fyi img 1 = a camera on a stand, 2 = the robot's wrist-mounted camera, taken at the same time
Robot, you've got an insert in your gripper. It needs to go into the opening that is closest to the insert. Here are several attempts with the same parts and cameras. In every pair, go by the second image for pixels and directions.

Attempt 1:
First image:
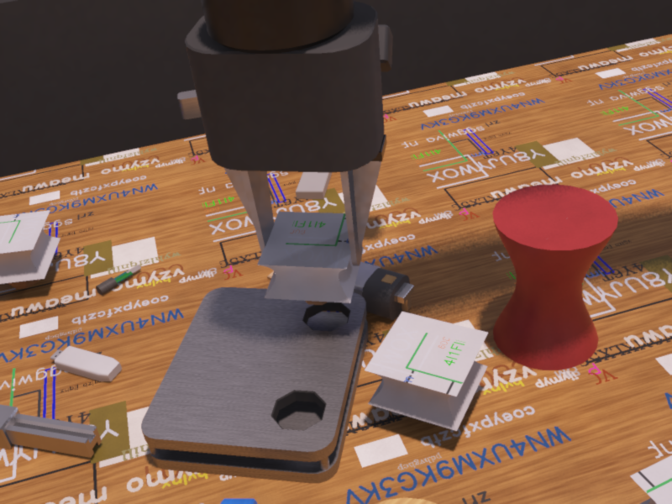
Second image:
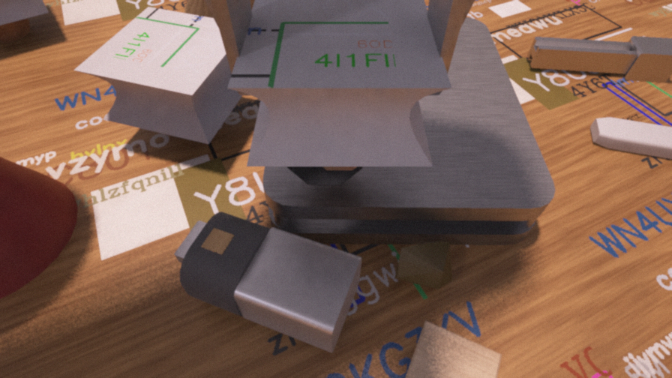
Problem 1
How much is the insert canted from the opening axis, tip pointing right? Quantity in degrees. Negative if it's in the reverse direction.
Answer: 1
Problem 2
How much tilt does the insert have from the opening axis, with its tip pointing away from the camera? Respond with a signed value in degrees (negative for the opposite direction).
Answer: -3
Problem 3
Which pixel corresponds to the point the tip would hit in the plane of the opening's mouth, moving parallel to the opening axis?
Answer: [339, 170]

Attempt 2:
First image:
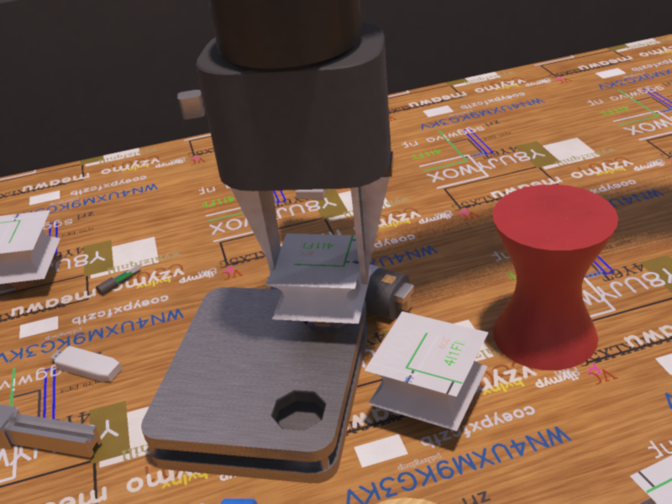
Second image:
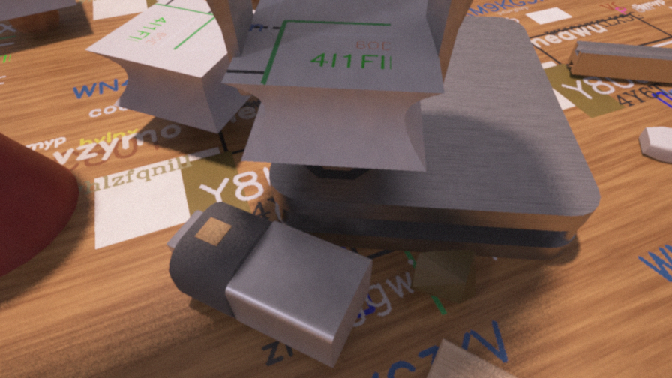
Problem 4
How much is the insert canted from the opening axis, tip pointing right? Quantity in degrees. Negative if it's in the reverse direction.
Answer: 0
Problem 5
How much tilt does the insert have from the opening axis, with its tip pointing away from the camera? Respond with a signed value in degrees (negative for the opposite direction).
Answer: 0
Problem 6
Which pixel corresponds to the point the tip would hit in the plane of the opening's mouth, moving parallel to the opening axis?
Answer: [339, 149]

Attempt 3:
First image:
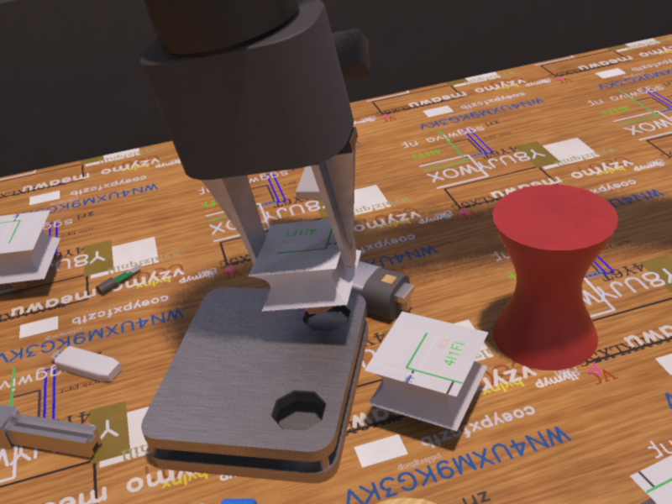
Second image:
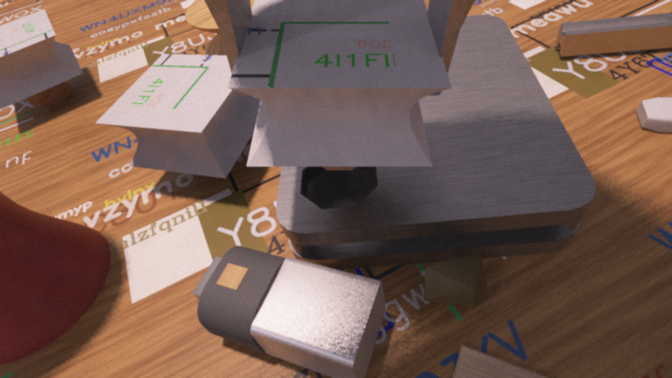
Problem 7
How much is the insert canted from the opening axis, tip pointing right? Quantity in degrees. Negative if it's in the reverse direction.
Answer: -9
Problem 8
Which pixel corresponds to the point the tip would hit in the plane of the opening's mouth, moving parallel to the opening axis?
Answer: [344, 172]
